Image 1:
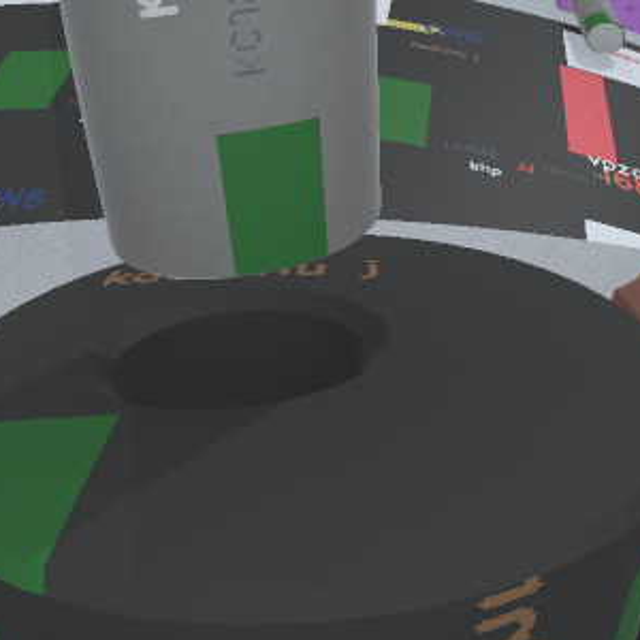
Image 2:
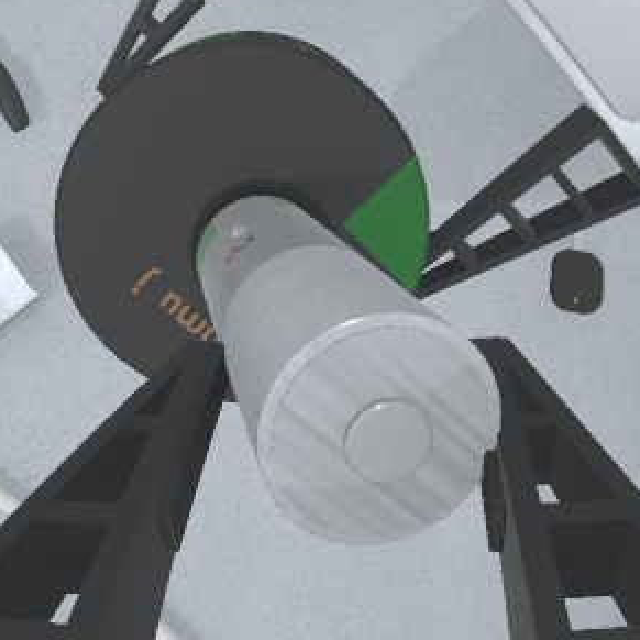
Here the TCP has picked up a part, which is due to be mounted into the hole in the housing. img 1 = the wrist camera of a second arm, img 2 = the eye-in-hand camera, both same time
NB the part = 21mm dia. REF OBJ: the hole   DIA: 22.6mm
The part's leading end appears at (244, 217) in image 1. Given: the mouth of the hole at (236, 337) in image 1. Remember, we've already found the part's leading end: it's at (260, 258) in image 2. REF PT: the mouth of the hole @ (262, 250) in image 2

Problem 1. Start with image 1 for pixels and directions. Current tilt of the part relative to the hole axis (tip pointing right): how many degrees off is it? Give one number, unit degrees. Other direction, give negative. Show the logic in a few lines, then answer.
Tip at (244, 217)
10 mm back along its center line: (230, 97)
If it were straight, that would be at (237, 93)
The difference has a component of 8.2 px left
At about 13.85 px/mm, that's 8.2 / 13.85 = 0.6 mm
Its rear end leans asin(0.6 / 10) = 3° that way, so its tip points right
Answer: +3
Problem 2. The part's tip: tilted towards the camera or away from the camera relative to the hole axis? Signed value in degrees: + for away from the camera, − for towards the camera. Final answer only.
+10
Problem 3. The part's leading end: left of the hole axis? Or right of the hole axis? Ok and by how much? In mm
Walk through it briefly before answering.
Tip at (244, 217), hole at (236, 337)
Gap along the axis ≈ 11.0 mm
Pushed straight in, it lands at (253, 343)
Its miss has a component of 17.0 px right
Scale that way ≈ 11.82 px/mm
Offset = 17.0 / 11.82 = 1.4 mm
Answer: right, 1.4 mm
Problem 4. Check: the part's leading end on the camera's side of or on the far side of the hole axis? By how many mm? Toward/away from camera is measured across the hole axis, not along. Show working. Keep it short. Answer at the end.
Image 1: tip at (244, 217), hole at (236, 337)
Image 2: tip at (260, 258), hole at (262, 250)
Let g be the gap along the axis, d the offset away from image 1's camera, and s the offset to the right in image 1
s ≈ 1.4 mm
In image 1 it looks 9.5 mm out along the axis: 0.92 g + 0.38 d = 9.5
In image 2 it looks 1.4 mm out along the axis: 0.31 g + 0.79 d - 0.53 s = 1.4
Solving: g = 11.0 mm, d = -1.6 mm
Answer: camera's side, 1.6 mm
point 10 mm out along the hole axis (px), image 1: (227, 225)
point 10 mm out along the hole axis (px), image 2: (262, 269)
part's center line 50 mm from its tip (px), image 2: (329, 358)
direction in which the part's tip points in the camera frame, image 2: [-0.33, -0.32, 0.89]
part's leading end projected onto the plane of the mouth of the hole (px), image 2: (261, 239)
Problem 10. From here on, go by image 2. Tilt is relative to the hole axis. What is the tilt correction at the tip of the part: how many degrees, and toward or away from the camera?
7° toward the camera
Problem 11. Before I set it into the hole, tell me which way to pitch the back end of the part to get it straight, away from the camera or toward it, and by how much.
Away from the camera by 7°
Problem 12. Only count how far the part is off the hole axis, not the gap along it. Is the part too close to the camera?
Yes.
